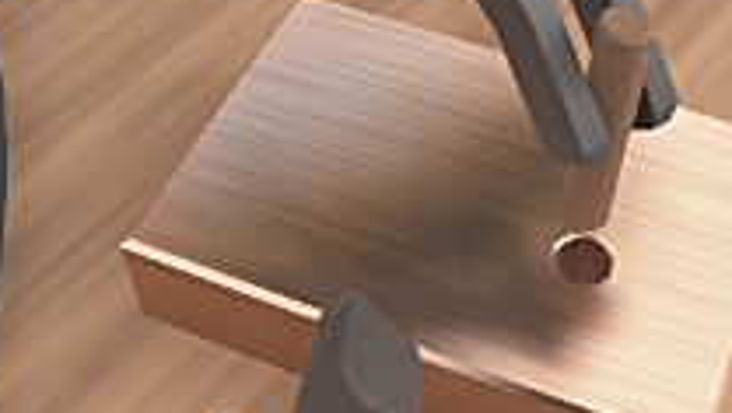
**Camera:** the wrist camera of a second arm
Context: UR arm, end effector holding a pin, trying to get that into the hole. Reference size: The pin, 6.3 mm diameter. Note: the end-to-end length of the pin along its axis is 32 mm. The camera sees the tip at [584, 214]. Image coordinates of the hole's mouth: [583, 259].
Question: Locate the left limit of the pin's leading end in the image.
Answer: [564, 210]
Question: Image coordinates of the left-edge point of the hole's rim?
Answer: [553, 253]
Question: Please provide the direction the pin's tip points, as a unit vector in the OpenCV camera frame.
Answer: [-0.01, 0.60, 0.80]
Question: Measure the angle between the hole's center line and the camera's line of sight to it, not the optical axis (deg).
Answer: 37
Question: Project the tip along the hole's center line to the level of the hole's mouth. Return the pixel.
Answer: [581, 231]
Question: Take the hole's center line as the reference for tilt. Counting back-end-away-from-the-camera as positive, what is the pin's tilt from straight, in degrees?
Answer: 2 degrees
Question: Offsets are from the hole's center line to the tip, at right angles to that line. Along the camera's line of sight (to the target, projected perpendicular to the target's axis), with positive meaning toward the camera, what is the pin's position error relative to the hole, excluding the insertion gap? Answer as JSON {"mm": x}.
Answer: {"mm": -4}
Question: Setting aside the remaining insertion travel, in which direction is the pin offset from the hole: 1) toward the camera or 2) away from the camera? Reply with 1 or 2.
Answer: 2
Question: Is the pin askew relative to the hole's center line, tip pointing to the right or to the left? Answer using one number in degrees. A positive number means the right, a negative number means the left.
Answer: -1
